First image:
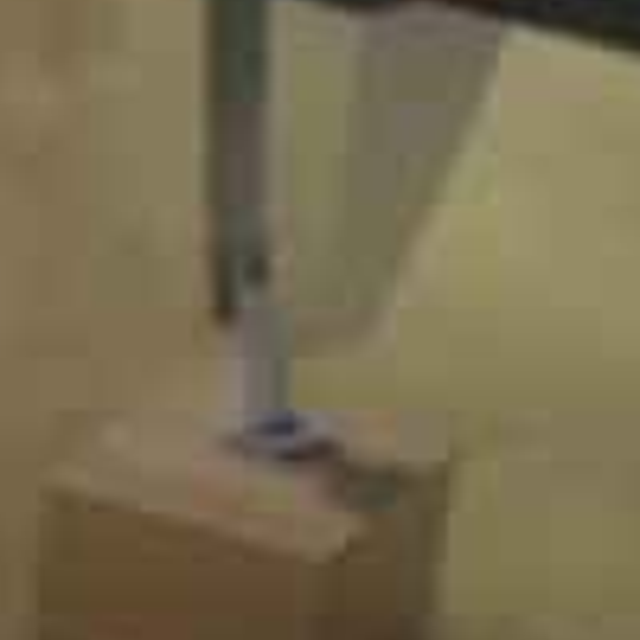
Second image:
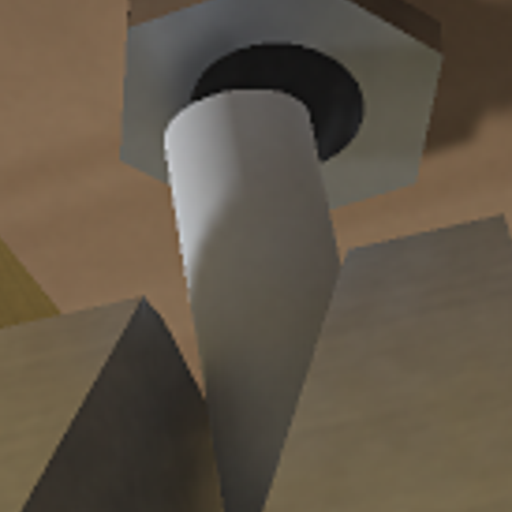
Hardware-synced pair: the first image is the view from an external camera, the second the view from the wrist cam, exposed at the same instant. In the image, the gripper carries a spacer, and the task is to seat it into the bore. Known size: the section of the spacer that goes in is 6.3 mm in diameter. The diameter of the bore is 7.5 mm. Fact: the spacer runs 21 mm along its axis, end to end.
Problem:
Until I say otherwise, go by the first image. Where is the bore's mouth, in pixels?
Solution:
[270, 421]

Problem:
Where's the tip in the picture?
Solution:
[259, 409]

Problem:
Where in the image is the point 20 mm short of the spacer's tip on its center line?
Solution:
[266, 278]

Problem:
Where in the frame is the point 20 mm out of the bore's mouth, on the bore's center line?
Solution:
[287, 267]

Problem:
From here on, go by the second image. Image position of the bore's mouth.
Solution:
[277, 109]

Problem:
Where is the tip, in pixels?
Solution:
[237, 132]

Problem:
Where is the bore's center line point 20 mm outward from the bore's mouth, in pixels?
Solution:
[273, 491]

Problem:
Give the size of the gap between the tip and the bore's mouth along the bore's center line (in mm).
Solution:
1.0 mm

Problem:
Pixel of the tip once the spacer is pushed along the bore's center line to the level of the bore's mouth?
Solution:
[238, 115]

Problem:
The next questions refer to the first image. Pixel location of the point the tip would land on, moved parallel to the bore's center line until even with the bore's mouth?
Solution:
[258, 417]

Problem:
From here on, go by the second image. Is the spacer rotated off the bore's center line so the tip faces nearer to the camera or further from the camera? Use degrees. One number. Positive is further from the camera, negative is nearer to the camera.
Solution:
-13

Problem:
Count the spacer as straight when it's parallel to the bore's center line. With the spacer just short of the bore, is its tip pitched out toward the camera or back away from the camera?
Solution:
Out toward the camera

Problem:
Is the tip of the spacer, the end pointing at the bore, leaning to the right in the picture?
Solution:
No

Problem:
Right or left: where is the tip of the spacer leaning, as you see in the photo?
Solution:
left

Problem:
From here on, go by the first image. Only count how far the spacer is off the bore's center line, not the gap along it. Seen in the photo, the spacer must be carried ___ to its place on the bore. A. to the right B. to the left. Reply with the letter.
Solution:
A

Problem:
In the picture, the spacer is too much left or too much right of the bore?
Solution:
Too much left
